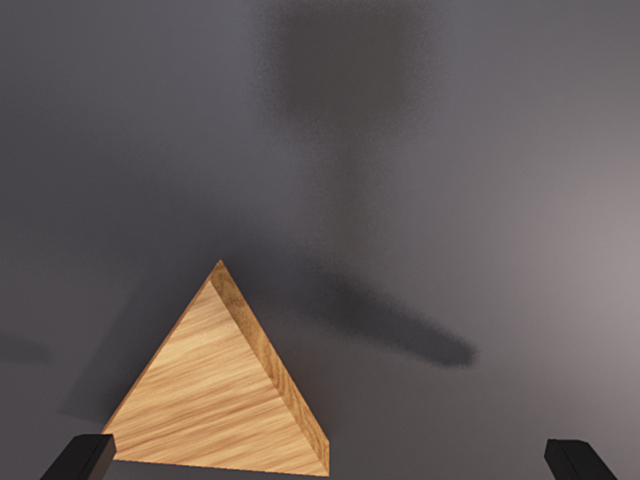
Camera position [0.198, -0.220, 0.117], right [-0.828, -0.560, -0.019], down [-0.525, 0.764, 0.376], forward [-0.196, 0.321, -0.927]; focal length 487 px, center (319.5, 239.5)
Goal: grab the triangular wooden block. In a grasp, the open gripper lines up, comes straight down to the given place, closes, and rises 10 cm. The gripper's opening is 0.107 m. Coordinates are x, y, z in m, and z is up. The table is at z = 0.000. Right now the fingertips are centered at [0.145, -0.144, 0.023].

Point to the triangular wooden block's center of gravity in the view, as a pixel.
[214, 396]

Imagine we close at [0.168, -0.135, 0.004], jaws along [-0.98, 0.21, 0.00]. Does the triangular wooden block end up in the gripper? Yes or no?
Yes
